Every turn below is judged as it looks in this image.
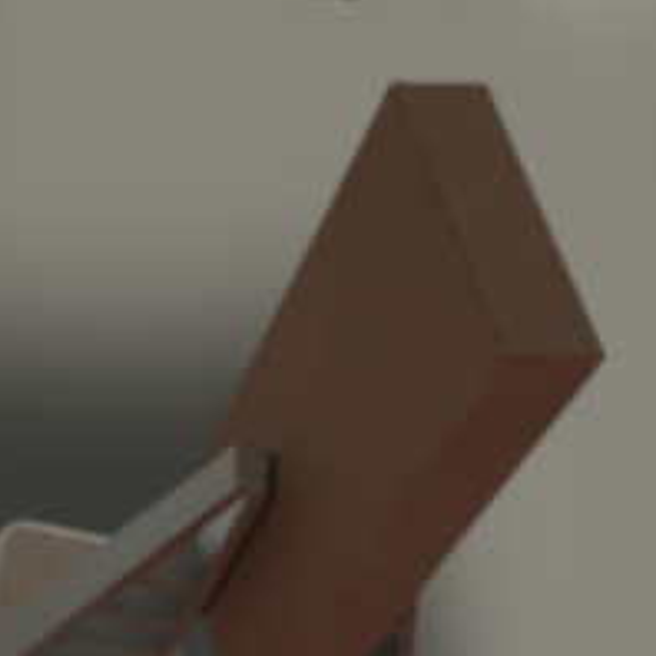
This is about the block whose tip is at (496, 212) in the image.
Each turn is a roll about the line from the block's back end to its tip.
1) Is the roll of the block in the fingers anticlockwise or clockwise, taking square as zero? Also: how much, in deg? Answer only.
17.1° anticlockwise

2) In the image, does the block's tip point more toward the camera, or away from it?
toward

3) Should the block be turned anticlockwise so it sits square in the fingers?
no
